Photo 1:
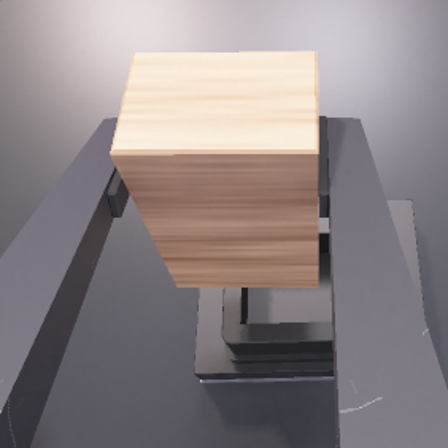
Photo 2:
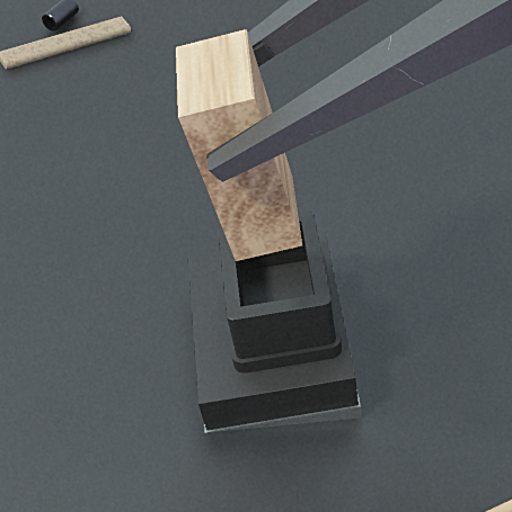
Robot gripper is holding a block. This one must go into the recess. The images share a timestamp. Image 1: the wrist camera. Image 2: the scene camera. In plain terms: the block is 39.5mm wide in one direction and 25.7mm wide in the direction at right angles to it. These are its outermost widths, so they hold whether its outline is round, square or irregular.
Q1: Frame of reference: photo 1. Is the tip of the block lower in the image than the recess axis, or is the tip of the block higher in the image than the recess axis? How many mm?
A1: lower, 1.4 mm
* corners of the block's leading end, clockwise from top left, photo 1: (190, 208), (315, 207), (315, 285), (180, 286)
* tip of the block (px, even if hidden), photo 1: (250, 245)
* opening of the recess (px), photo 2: (271, 262)
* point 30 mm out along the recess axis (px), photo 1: (304, 250)

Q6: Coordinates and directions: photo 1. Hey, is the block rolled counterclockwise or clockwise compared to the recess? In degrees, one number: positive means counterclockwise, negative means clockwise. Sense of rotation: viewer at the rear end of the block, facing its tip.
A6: -1
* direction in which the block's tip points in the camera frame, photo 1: [0.01, 0.60, 0.80]
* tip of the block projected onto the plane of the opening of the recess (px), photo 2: (278, 288)
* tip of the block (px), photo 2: (265, 218)

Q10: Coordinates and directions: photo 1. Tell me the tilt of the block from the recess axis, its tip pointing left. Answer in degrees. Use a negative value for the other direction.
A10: 0
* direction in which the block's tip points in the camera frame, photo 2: [0.22, 0.64, 0.74]

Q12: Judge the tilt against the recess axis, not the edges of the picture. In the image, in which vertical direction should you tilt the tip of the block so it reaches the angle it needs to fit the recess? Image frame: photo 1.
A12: Up

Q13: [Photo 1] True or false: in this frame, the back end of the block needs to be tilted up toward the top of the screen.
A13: False
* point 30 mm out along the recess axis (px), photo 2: (262, 210)
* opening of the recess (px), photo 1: (305, 276)
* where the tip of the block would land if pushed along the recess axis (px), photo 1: (260, 280)
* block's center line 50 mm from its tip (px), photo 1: (231, 154)
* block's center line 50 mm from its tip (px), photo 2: (230, 119)
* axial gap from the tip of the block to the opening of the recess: 40.0 mm

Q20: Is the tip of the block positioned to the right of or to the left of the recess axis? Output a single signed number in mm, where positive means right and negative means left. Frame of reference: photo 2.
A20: 0.6
